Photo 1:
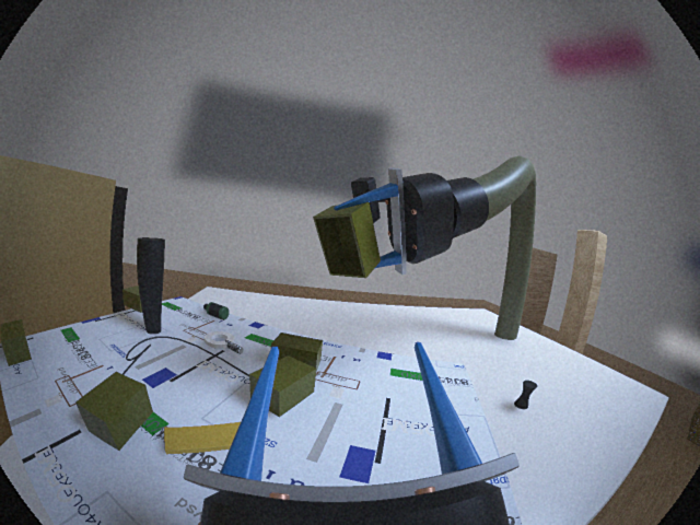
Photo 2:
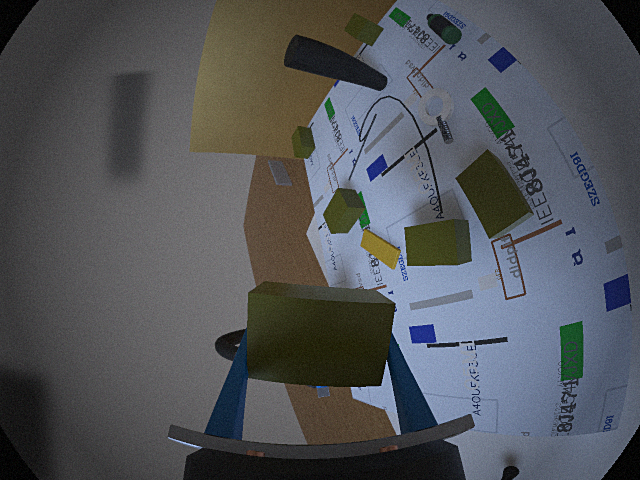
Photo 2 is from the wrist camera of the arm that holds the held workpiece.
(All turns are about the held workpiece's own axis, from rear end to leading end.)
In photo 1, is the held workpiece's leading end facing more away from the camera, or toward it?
toward

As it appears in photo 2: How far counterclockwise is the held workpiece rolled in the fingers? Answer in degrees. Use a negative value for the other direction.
-6.6
